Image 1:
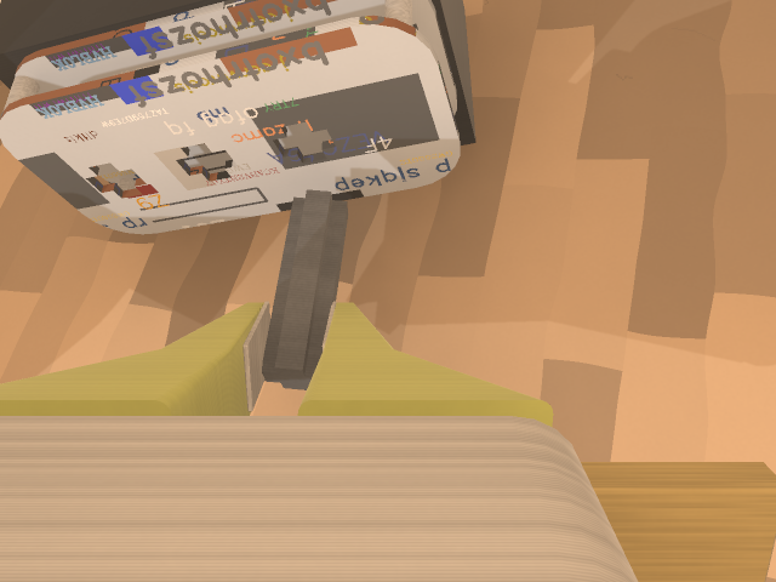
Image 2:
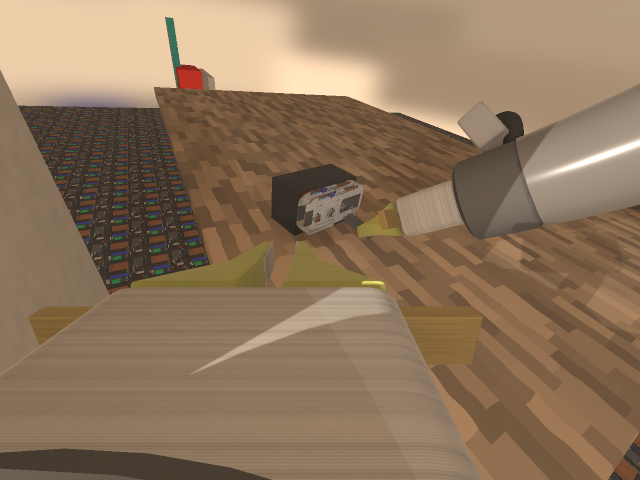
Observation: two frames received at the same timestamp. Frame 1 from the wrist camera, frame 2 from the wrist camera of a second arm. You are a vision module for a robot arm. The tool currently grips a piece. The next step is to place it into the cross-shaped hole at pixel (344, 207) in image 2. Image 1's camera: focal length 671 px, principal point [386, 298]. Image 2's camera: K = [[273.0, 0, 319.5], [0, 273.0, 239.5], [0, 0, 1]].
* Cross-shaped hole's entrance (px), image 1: [304, 143]
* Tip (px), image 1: [321, 206]
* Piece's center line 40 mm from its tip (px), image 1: [292, 378]
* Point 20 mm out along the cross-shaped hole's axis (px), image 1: [299, 222]
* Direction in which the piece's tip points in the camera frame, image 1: [0.09, -0.89, 0.44]
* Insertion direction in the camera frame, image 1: [0.00, -0.89, 0.46]
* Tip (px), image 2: [348, 217]
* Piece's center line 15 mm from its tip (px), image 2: [356, 223]
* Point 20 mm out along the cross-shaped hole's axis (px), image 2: [356, 214]
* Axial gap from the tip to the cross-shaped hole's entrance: 9.0 mm
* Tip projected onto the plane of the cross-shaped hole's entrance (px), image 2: [342, 214]
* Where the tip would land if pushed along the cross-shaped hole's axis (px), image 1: [322, 173]

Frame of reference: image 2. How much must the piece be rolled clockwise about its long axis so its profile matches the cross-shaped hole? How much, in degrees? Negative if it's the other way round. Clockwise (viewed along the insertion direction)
-16

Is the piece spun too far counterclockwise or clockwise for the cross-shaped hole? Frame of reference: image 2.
Clockwise

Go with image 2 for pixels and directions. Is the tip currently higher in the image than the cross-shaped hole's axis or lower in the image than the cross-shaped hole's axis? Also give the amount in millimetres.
Lower, 8.4 mm

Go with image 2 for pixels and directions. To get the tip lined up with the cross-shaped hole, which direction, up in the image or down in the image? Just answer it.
Up

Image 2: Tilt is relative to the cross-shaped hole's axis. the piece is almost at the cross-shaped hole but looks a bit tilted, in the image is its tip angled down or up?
its tip is angled up.

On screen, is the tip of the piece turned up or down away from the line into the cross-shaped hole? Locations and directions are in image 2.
up

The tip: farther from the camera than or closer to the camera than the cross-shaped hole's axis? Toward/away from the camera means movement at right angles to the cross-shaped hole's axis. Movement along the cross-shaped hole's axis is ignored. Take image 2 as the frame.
Farther

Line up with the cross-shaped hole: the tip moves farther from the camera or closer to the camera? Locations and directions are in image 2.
Closer

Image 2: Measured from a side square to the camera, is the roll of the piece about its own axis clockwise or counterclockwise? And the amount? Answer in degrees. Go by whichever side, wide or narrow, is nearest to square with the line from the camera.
Unclear from this view: probably between 0° and 46° counterclockwise. A closer look or another angle would help.

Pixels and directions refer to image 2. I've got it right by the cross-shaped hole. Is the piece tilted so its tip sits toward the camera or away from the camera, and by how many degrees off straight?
Tip away from the camera, 5°

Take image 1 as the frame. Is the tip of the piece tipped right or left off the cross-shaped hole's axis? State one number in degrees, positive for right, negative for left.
5
